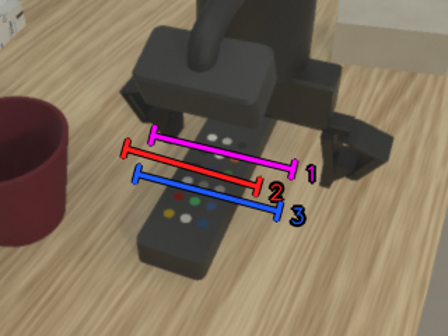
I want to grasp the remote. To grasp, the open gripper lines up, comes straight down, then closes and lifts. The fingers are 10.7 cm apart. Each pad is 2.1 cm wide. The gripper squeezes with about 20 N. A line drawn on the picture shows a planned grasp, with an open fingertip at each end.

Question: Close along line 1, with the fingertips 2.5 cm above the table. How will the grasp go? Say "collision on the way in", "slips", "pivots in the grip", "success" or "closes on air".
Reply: closes on air
